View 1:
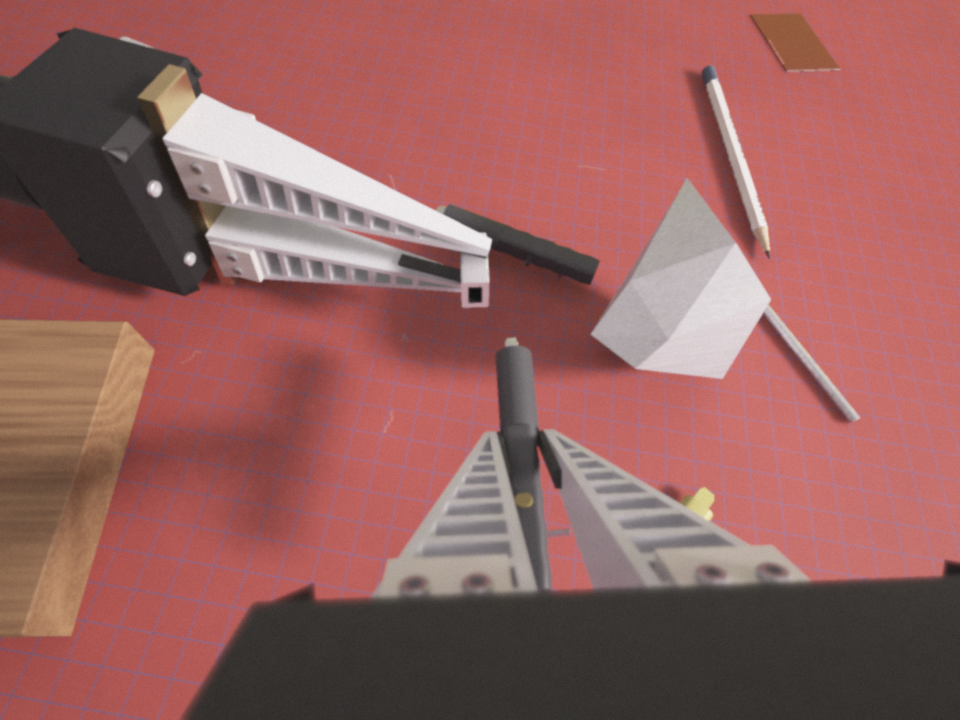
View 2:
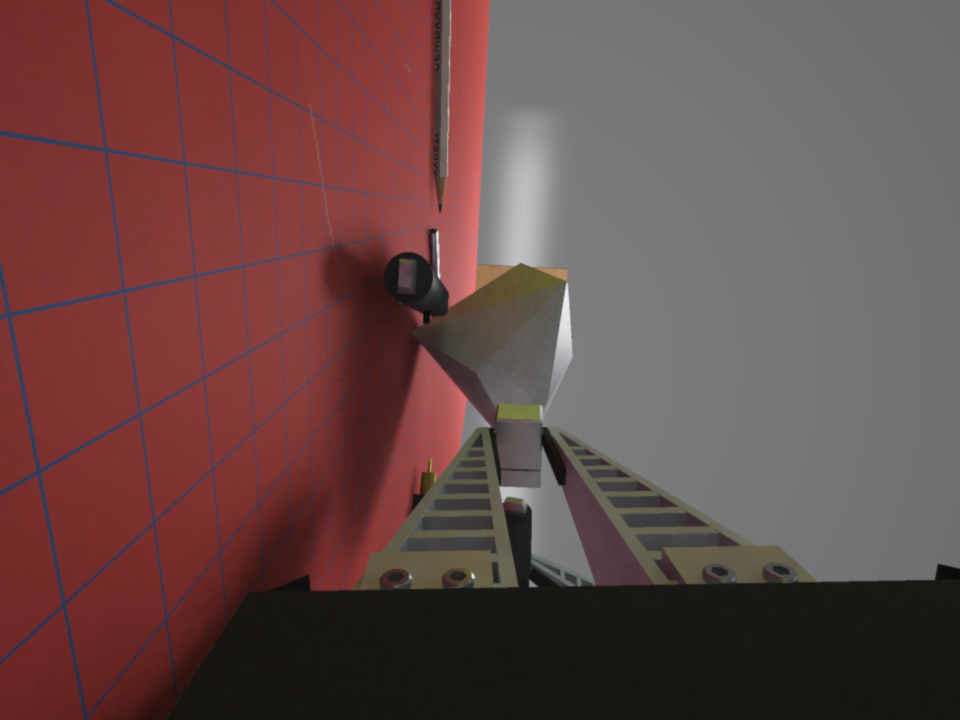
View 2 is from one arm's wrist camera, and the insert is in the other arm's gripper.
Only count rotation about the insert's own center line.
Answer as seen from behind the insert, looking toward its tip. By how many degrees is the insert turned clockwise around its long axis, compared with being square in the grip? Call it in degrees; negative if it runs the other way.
-11
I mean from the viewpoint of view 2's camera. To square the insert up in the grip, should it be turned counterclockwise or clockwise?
Counterclockwise
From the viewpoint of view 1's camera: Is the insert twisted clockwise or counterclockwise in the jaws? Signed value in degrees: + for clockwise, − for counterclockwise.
-11
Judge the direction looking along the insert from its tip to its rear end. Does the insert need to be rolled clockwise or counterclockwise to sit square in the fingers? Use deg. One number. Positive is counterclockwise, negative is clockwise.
11
